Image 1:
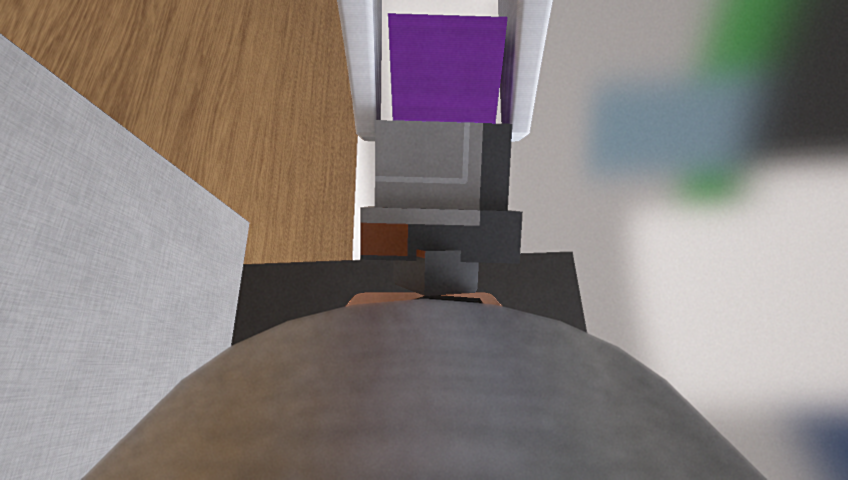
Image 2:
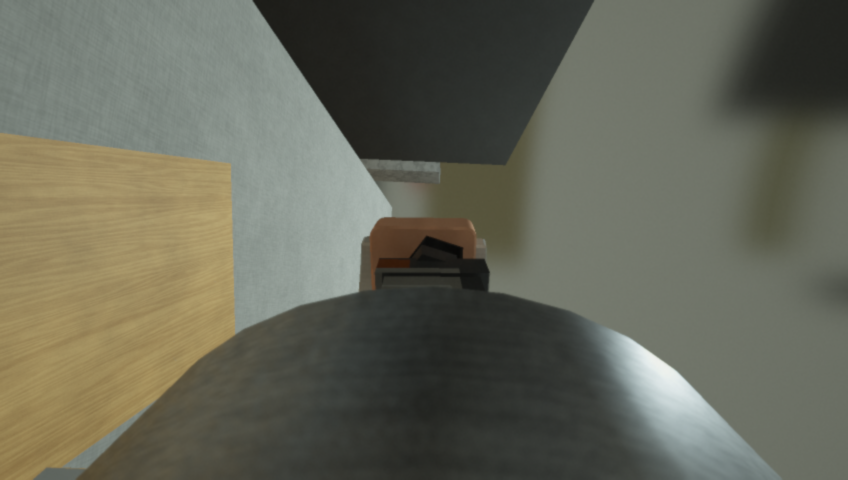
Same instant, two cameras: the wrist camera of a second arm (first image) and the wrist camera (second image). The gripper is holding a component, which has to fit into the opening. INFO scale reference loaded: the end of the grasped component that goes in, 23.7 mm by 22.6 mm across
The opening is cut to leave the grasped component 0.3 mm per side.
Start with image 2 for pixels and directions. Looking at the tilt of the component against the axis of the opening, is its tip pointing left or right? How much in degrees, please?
1.6 deg left
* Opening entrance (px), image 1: (444, 305)
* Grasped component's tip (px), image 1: (437, 285)
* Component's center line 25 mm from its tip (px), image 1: (440, 196)
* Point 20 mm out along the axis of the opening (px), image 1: (444, 235)
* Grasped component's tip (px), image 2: (431, 270)
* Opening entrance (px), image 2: (436, 264)
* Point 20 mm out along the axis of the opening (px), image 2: (436, 284)
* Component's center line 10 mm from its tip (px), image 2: (431, 280)
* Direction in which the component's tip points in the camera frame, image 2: [0.01, -0.33, 0.94]
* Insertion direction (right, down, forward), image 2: [0.03, -0.31, 0.95]
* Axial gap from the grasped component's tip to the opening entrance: 5.8 mm
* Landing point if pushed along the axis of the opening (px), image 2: (431, 265)
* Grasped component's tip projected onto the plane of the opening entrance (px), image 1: (437, 305)
